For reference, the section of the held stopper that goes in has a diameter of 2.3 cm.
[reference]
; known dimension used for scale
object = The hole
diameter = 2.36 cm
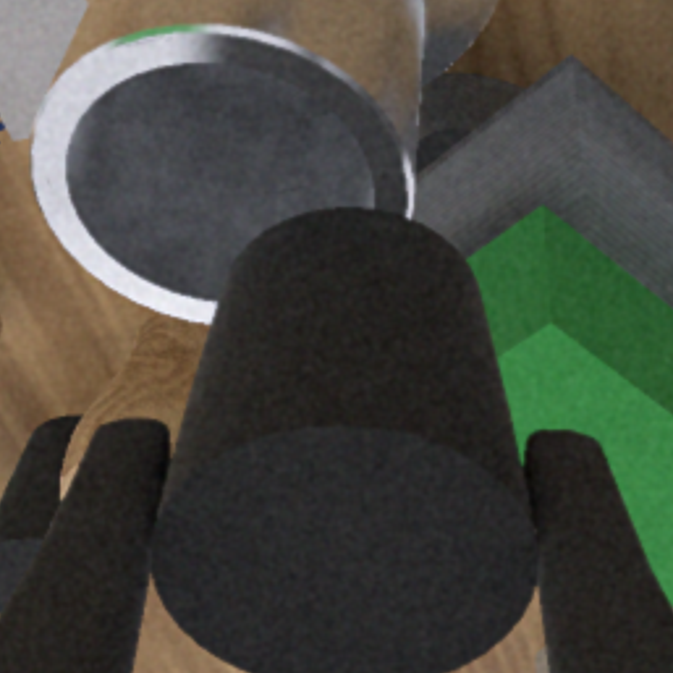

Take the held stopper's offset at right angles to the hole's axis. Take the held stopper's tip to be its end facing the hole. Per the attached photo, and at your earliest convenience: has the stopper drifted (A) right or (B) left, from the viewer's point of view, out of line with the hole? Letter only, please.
A

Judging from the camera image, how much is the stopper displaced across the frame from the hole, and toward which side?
12 mm toward the right

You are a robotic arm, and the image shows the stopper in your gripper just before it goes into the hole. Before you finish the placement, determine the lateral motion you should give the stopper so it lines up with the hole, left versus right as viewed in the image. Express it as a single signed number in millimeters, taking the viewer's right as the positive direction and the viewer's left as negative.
-12 mm

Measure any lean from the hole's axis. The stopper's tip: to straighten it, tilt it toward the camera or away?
Toward, by 6°.

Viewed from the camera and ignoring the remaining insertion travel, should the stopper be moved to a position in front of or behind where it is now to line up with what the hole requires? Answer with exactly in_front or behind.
in_front

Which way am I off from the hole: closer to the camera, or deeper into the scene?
Deeper into the scene.

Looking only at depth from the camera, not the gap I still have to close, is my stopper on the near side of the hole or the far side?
It's on the far side.

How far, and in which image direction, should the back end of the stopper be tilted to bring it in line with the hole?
3° to the left

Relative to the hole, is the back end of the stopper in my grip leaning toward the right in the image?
Yes
